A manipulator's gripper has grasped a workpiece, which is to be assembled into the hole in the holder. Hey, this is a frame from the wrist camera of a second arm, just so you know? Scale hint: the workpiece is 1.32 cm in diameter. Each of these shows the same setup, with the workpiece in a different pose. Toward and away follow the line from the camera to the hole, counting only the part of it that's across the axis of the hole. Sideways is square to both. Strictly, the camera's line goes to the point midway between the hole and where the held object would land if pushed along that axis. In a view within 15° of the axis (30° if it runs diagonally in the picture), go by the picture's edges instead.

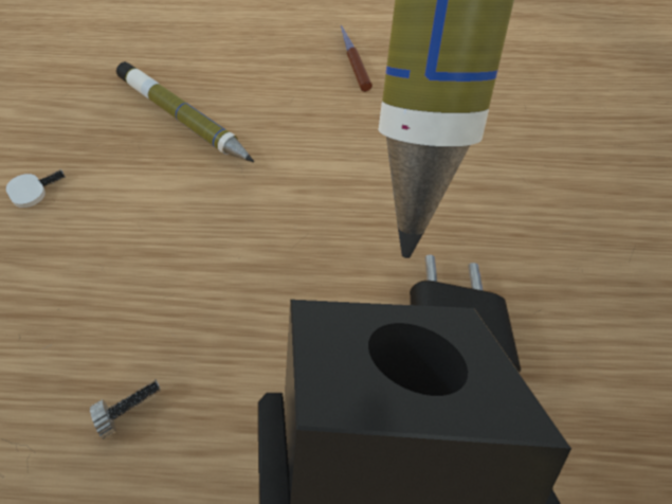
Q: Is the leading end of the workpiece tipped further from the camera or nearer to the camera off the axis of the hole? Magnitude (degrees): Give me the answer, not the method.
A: 0°

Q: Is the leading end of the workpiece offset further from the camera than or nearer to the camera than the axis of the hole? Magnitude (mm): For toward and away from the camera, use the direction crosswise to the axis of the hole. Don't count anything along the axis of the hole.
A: further, 3.3 mm
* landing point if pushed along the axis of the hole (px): (391, 333)
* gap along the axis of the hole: 15.6 mm

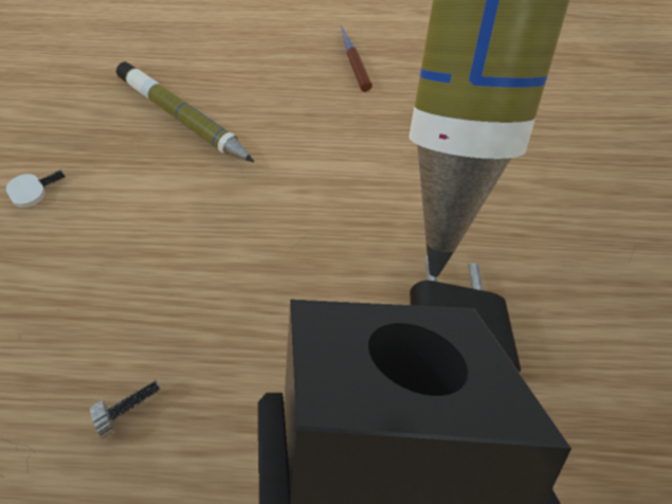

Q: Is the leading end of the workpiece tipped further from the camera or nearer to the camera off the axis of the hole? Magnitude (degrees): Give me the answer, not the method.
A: 0°
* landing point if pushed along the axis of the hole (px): (415, 355)
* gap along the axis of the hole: 15.6 mm

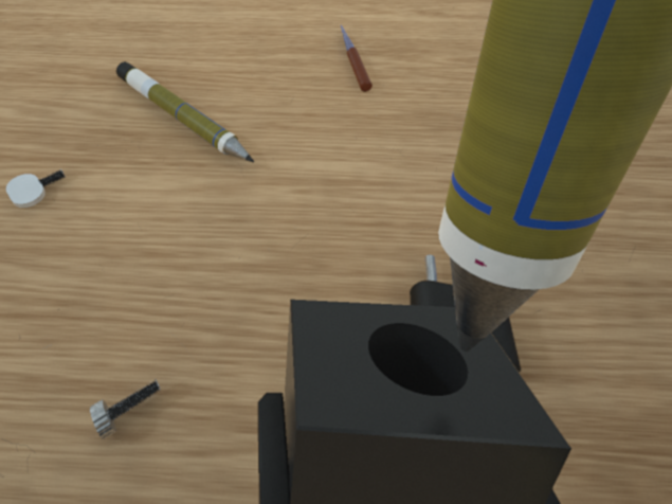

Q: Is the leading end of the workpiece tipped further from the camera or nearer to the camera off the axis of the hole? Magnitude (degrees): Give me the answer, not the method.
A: further, 14°

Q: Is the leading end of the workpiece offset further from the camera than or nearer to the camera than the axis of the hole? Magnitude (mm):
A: nearer, 2.8 mm
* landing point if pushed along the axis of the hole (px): (454, 385)
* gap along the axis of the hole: 7.3 mm

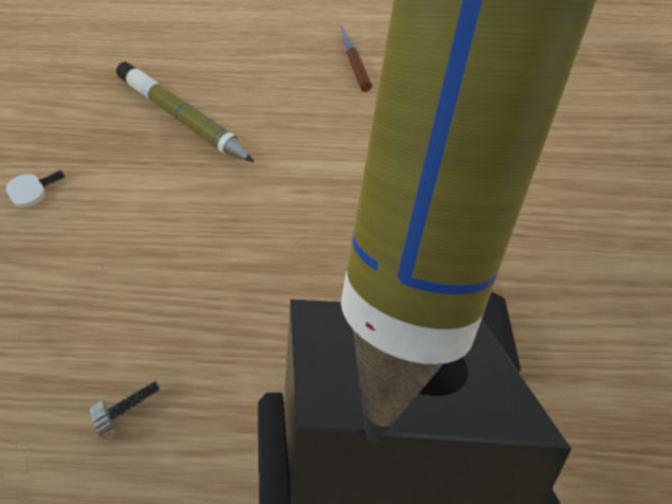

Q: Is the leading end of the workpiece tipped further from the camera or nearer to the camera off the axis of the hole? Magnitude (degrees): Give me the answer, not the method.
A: 0°

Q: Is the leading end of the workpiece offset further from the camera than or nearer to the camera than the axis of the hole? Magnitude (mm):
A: nearer, 18.1 mm
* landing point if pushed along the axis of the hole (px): (371, 443)
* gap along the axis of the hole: 1.0 mm

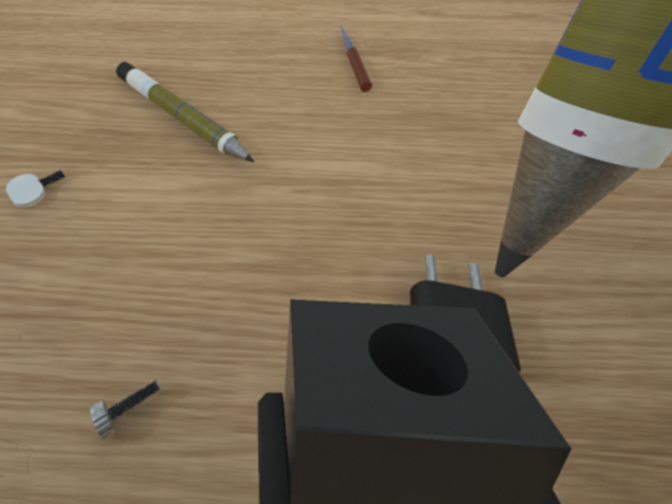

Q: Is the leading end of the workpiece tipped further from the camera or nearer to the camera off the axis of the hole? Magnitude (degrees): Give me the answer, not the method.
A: further, 2°
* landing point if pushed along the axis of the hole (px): (469, 373)
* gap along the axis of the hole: 18.2 mm

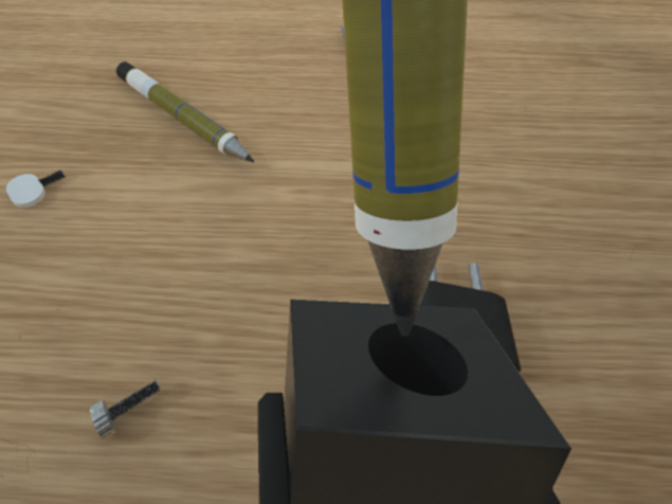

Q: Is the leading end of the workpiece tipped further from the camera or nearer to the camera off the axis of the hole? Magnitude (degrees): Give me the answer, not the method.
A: further, 5°
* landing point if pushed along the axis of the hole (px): (401, 350)
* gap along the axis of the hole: 3.7 mm
